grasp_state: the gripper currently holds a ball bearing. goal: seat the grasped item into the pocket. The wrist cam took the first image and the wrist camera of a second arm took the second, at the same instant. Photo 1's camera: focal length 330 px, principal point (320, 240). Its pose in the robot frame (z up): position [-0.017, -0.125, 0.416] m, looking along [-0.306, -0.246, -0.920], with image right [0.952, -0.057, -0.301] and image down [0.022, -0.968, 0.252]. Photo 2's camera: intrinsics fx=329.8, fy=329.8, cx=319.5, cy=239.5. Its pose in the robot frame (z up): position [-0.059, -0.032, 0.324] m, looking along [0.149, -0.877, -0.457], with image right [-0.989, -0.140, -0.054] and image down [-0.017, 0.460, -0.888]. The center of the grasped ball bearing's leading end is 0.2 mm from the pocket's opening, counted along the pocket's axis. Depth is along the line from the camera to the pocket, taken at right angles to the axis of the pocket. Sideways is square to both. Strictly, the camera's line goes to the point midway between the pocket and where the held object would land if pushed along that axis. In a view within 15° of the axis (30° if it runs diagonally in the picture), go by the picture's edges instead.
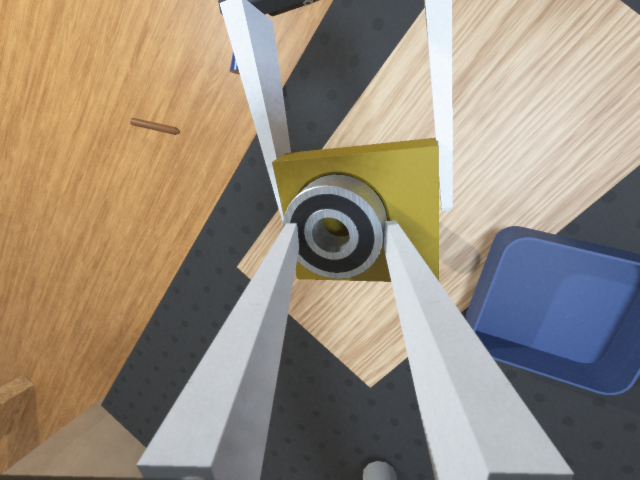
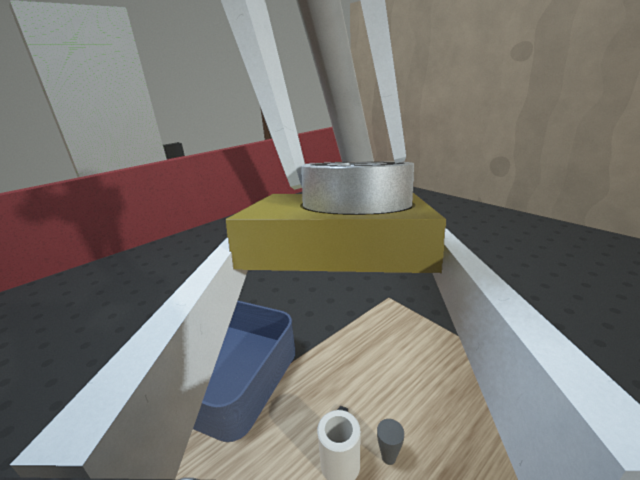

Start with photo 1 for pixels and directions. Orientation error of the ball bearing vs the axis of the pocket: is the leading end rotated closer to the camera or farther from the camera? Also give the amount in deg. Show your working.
Leading end at (339, 220)
10 mm back along its center line: (333, 230)
If it were straight, that would be at (333, 230)
The difference has a component of 0.0 px farther from the camera
At about 2.09 px/mm, that's 0.0 / 2.09 = 0.0 mm
Its tail end leans asin(0.0 / 10) = 0° that way
So: 0°

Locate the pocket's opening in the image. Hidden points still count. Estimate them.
(339, 220)

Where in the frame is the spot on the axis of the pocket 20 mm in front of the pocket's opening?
(327, 240)

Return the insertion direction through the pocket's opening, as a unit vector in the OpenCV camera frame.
[0.28, -0.45, 0.85]

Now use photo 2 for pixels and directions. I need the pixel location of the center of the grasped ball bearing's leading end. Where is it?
(356, 203)

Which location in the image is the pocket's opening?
(356, 204)

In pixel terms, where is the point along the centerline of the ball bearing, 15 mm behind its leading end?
(356, 164)

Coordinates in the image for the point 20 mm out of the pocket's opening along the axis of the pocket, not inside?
(356, 150)

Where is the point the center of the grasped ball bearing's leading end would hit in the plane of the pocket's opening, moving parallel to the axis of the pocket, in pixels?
(356, 204)

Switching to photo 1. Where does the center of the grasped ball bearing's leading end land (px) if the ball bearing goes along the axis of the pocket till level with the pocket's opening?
(339, 220)
